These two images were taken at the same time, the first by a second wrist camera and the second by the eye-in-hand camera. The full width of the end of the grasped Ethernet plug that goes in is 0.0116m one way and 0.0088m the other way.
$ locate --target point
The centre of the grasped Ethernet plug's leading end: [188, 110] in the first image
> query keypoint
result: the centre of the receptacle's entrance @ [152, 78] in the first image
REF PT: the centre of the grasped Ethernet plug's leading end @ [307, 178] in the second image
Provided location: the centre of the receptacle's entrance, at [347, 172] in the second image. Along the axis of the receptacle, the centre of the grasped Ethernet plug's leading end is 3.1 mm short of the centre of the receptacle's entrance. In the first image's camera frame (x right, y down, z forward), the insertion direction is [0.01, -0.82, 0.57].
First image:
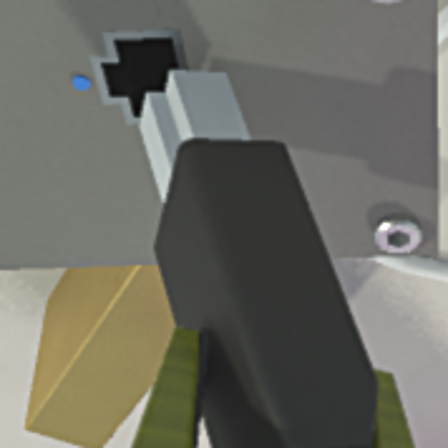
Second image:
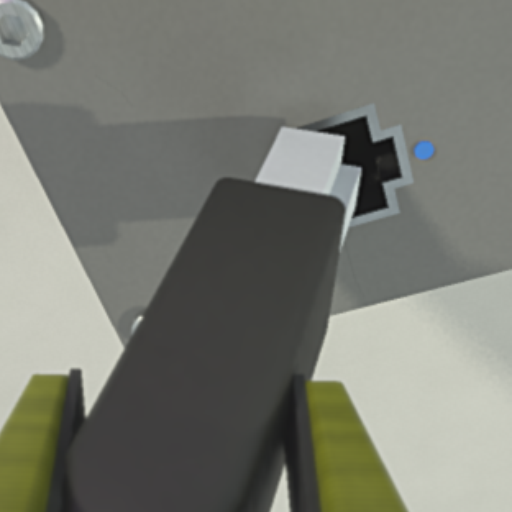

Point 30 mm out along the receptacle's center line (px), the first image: [125, 269]
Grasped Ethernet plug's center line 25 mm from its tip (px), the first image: [239, 260]
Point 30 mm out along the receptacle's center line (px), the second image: [386, 333]
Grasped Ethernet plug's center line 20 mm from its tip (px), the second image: [261, 290]
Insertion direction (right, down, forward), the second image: [0.06, -0.62, 0.78]
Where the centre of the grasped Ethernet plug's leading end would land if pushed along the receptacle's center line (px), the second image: [305, 165]
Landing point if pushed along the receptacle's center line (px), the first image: [190, 92]

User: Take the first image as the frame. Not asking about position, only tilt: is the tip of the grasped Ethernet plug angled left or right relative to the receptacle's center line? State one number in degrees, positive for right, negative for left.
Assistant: -17

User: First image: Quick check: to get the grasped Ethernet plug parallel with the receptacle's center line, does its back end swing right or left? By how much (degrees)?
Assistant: Left, 17°

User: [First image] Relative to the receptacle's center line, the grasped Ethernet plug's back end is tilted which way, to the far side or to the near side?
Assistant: Near side

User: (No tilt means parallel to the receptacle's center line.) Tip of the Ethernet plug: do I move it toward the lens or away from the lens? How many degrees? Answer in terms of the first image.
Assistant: Toward the lens, 4°

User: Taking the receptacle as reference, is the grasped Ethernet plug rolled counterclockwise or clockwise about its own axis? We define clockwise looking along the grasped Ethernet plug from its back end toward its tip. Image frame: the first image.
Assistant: Clockwise

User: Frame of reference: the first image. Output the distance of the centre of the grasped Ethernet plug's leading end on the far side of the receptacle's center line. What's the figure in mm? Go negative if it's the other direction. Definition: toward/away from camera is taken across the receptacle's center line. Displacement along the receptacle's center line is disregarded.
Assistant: 1.1

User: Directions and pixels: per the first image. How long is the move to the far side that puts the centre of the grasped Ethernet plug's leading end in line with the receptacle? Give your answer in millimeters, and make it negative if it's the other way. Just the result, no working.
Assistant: -1.1

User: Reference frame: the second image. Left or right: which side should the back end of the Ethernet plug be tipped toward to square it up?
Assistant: Right
